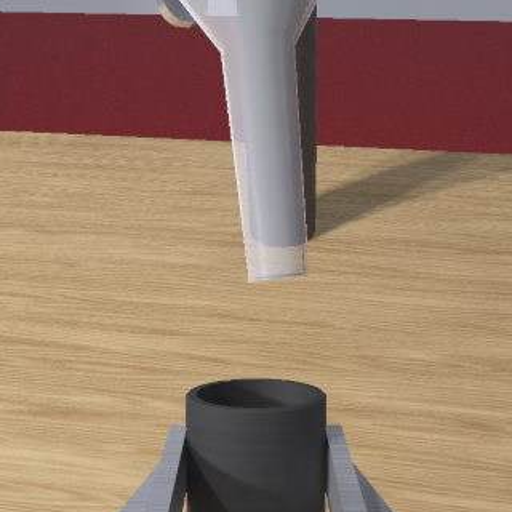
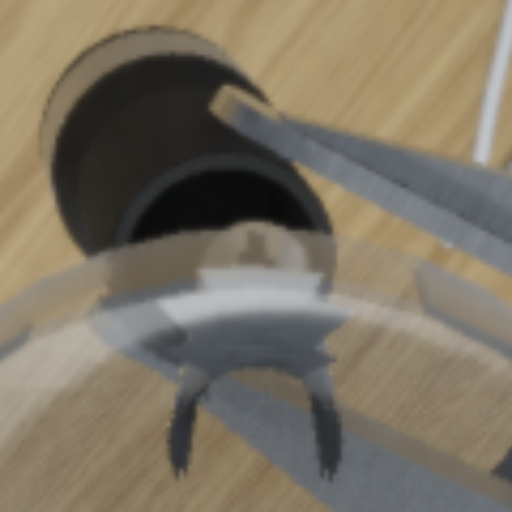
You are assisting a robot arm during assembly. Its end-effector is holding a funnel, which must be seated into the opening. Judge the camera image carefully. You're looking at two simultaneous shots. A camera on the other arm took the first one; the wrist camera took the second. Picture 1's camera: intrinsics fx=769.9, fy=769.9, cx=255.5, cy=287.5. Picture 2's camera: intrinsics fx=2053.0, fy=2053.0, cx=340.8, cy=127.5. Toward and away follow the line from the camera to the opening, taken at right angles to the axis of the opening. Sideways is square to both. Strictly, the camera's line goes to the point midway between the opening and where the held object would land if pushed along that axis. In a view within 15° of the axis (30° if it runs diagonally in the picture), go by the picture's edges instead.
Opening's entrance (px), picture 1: (256, 392)
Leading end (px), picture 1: (279, 280)
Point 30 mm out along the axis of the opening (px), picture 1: (256, 235)
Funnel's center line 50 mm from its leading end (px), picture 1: (255, 26)
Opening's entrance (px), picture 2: (223, 264)
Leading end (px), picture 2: (255, 275)
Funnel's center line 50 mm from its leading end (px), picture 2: (255, 462)
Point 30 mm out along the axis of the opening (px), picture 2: (271, 351)
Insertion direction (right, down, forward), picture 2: [-0.22, -0.23, 0.95]
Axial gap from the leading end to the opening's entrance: 21.4 mm
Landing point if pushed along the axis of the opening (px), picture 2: (222, 219)
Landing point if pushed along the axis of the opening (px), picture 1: (279, 389)
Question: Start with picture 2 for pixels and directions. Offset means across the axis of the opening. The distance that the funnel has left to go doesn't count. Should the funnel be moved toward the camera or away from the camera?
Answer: away from the camera
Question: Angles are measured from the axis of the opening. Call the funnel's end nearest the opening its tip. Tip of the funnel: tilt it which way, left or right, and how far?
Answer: 9° to the left
